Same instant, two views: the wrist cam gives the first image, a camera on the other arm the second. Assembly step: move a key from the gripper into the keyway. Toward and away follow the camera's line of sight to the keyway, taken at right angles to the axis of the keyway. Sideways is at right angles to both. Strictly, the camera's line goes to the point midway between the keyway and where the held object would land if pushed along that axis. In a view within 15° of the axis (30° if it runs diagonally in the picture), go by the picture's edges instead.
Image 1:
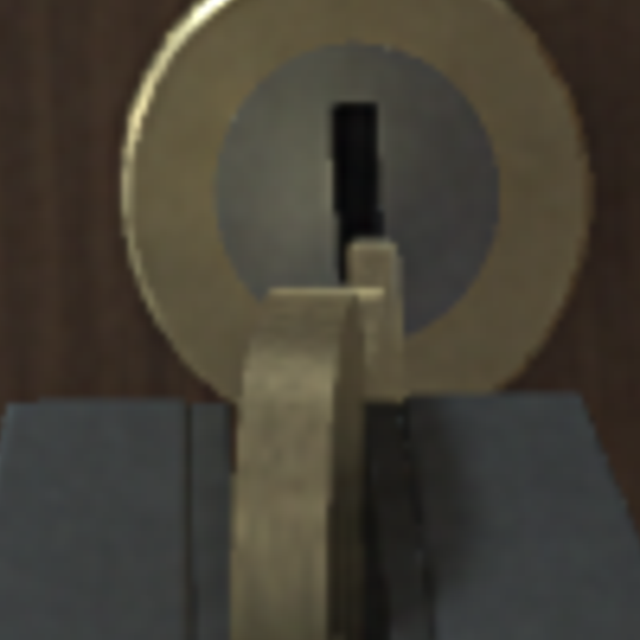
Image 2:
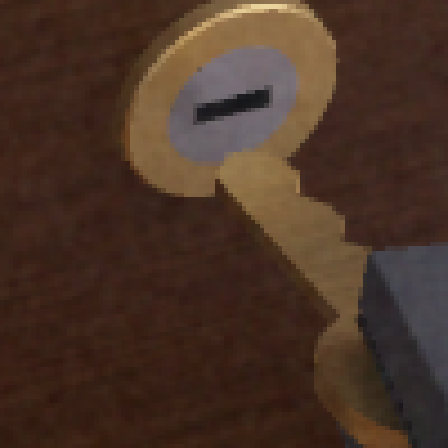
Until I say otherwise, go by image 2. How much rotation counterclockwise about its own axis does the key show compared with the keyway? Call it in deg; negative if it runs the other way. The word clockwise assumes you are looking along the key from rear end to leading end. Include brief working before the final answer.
Across its leading end, its midline runs from (226, 162) to (249, 157)
Matched to the keyway, that would run from (226, 163) to (249, 157)
So it's rolled about 2° clockwise
Answer: -2

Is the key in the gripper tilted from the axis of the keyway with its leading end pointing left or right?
Left

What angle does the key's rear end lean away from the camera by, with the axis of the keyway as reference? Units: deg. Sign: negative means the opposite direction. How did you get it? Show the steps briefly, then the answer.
If it were straight, the key would be seen about 47° from end-on
It's seen about 41° from end-on
Its rear end leans 47 - 41 = 6° closer to the camera, so its leading end points farther from the camera
Answer: -6
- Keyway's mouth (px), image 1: (357, 192)
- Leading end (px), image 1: (381, 296)
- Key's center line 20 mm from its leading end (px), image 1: (349, 443)
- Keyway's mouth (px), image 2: (232, 105)
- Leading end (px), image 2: (237, 160)
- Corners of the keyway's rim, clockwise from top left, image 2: (194, 106), (272, 85), (270, 104), (193, 125)
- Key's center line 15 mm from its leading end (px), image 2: (311, 240)
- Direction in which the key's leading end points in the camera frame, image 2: [-0.31, -0.60, 0.74]
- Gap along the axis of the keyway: 7.1 mm
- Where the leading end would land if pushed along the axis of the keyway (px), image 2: (205, 116)
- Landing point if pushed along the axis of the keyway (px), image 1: (371, 254)

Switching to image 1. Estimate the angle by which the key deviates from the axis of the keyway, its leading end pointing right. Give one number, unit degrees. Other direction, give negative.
7
